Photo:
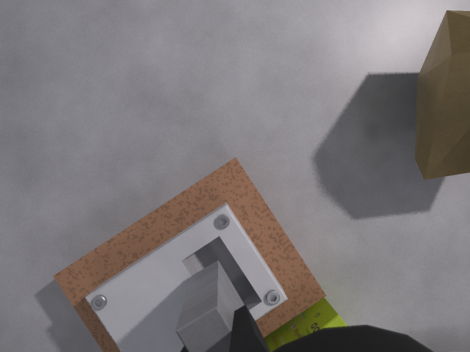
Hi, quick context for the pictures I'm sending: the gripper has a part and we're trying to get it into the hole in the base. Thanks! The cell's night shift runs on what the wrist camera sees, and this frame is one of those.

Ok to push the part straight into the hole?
No. Twist the part 3 degrees anticlockwise, as seen from its back end. Move the part 6 mm toward the viewer. Then guide it straight in.
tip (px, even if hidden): (221, 295)
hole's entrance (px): (222, 281)
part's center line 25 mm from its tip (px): (221, 318)
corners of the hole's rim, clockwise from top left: (181, 260), (219, 236), (262, 301), (224, 326)
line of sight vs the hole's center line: 17 degrees
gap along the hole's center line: 4 mm
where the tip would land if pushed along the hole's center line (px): (221, 292)
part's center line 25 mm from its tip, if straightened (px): (220, 318)
